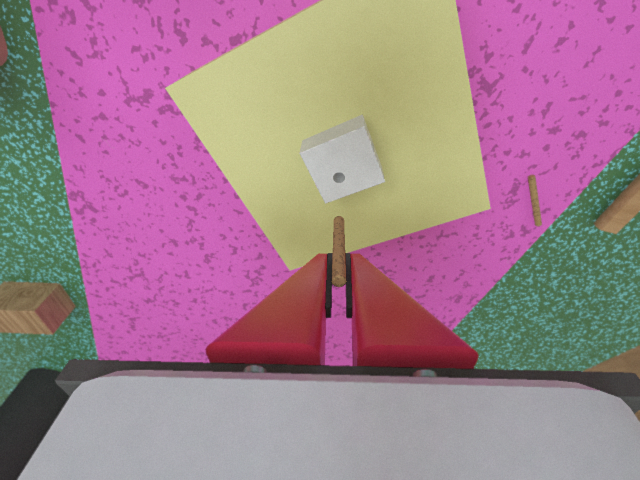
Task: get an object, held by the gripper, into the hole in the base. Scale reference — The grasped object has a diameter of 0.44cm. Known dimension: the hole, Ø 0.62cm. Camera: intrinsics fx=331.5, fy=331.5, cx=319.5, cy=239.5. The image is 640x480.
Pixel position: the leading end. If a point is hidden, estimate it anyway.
(338, 220)
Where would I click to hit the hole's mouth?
(339, 177)
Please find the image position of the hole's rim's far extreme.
(338, 183)
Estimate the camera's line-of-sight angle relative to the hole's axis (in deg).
28
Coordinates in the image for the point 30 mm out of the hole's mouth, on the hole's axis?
(338, 210)
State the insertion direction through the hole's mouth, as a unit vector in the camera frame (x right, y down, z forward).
[0.05, -0.62, 0.78]
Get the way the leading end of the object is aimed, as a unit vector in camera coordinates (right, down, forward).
[0.05, -0.49, 0.87]
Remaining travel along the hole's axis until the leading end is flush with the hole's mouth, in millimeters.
39 mm
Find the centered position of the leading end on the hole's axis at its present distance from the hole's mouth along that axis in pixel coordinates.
(338, 221)
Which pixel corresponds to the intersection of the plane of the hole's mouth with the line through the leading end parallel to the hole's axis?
(339, 176)
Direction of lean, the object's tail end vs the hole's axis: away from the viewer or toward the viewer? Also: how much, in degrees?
8 degrees toward
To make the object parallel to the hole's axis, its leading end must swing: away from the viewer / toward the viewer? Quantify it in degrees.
8 degrees toward
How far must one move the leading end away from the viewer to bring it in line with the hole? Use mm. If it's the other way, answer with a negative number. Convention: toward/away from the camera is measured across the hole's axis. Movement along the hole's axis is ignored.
1
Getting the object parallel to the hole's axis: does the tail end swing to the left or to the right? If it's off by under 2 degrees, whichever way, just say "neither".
neither
